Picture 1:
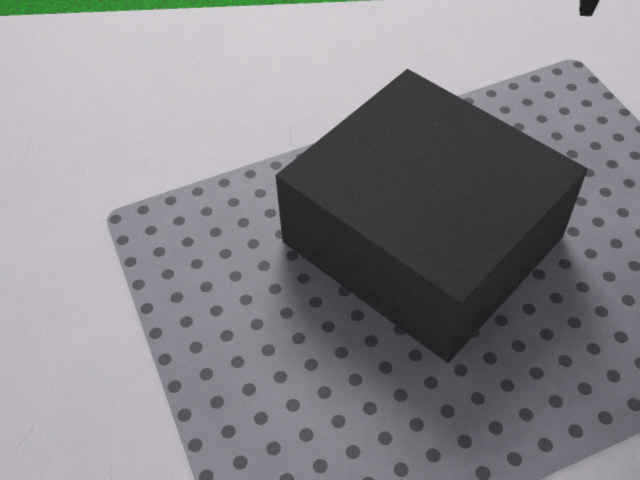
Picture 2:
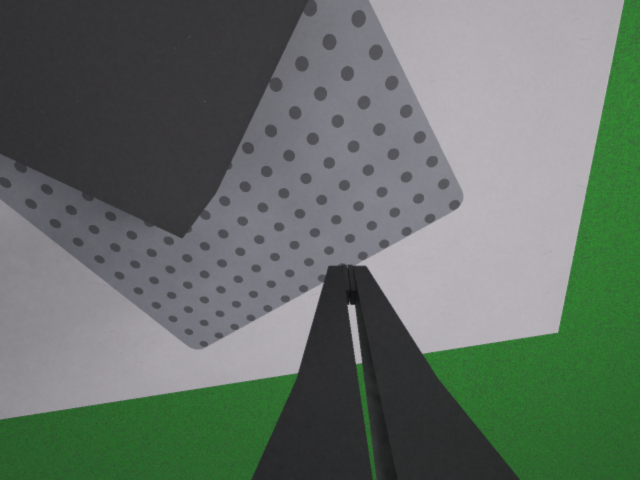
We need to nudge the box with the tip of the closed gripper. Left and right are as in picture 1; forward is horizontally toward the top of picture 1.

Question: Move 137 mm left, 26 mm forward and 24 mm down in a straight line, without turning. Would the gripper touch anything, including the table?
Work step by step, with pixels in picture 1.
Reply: Path of the gripper's tip: (585, 9) to (335, 22)
Height above the table: 104 mm to 80 mm
Nothing is in the way.
Answer: No
